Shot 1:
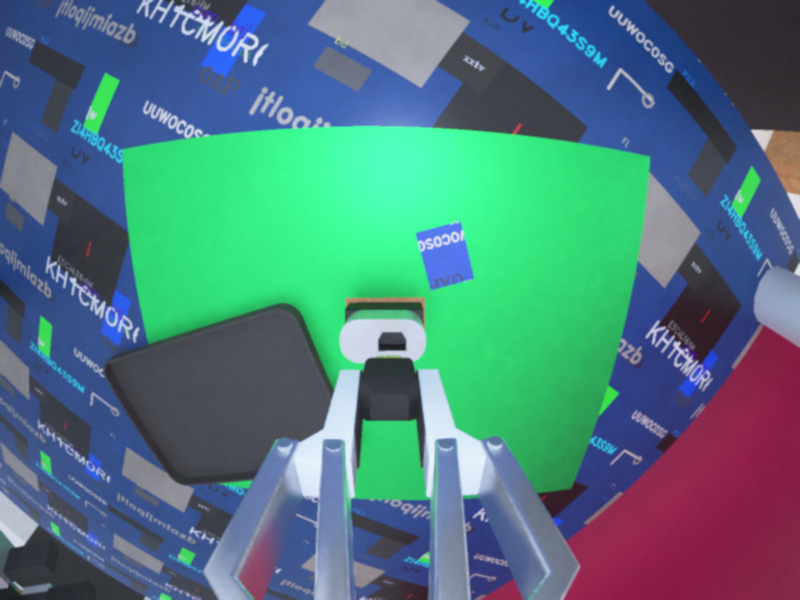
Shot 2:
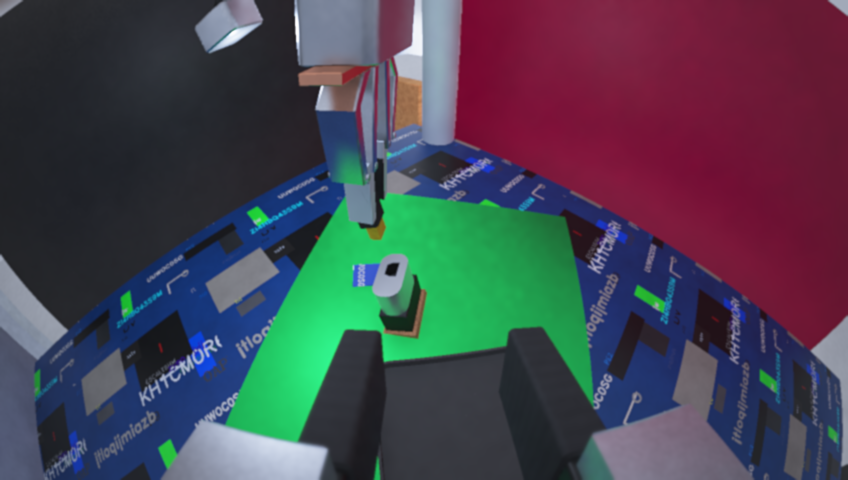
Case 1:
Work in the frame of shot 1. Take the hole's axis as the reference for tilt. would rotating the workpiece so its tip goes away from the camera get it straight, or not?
no

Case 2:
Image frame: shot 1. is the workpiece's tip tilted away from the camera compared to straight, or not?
yes

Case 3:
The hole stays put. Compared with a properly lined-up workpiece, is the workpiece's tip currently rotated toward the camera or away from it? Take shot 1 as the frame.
The tip is rotated 3° away from the camera.

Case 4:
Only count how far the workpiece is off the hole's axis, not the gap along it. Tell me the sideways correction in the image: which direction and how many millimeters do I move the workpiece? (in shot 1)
Right, 1.0 mm
